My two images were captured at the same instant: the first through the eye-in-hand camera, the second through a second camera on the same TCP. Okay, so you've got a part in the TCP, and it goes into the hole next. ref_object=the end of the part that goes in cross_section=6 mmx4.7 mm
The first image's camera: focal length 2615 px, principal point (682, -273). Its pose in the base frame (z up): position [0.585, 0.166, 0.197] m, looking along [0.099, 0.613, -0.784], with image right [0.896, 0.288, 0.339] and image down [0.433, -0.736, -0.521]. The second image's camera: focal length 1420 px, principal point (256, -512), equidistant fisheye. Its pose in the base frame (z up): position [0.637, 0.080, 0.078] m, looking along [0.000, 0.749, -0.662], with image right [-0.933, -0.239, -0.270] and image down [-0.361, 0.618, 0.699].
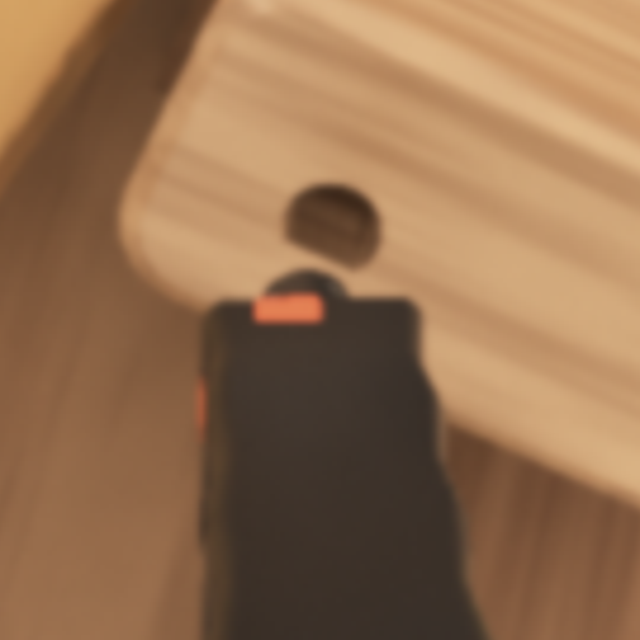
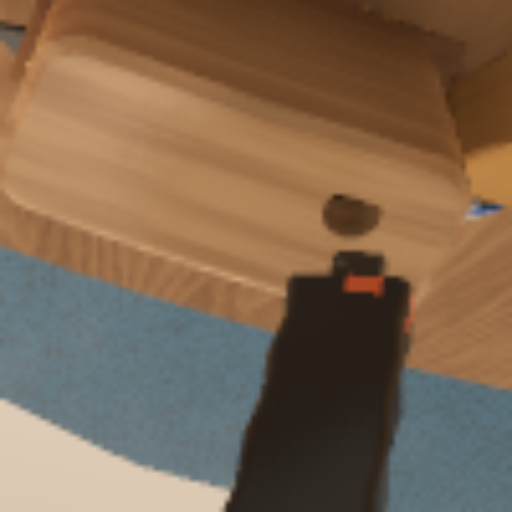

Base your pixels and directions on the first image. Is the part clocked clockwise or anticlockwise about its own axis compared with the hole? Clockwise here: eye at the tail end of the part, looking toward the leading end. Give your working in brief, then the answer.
Across its leading end, its midline runs from (256, 312) to (353, 311)
Matched to the hole, that would run from (260, 295) to (348, 328)
So it's rolled about 23° anticlockwise
Answer: anticlockwise

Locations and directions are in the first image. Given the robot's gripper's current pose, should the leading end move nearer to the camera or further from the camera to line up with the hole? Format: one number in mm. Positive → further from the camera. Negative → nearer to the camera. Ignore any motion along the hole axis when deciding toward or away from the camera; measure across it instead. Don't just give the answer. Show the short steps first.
The first image: leading end at (304, 312), hole at (331, 230)
The second image: leading end at (359, 263), hole at (351, 214)
Let g be the gap along the axis, d the offset away from the first image's camera, and s the offset to the right in the first image
s ≈ -0.1 mm
In the first image it looks 5.2 mm out along the axis: 0.4 g + 0.91 d = 5.2
In the second image it looks 5.7 mm out along the axis: 0.49 g - 0.82 d - 0.3 s = 5.7
Solving: g = 12.2 mm, d = 0.4 mm
Answer: -0.4

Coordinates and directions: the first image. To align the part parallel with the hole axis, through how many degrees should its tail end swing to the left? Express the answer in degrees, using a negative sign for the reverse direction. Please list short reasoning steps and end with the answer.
Leading end at (304, 312)
30 mm back along its center line: (330, 542)
If it were straight, that would be at (226, 562)
The difference has a component of 93.3 px to the right
At about 19.71 px/mm, that's 93.3 / 19.71 = 4.7 mm
Its tail end leans asin(4.7 / 30) = 9° that way, so its leading end points to the left
Answer: 9

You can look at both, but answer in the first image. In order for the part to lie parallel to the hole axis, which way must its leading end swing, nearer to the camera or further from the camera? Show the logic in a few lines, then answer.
Leading end at (304, 312)
30 mm back along its center line: (330, 542)
If it were straight, that would be at (226, 562)
The difference has a component of 42.2 px nearer to the camera
At about 17.86 px/mm, that's 42.2 / 17.86 = 2.4 mm
Its tail end leans asin(2.4 / 30) = 5° that way, so its leading end points further from the camera
Answer: nearer

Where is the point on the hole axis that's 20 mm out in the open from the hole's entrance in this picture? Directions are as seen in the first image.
(289, 363)

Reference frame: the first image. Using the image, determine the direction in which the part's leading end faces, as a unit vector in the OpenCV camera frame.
[-0.18, -0.18, 0.97]

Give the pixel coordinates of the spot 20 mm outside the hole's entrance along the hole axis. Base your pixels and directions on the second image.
(363, 303)

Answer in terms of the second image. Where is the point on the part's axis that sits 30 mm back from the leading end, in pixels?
(323, 434)

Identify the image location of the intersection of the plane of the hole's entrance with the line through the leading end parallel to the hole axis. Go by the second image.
(352, 211)

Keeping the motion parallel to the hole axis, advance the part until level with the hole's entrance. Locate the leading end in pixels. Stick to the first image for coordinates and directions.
(329, 234)
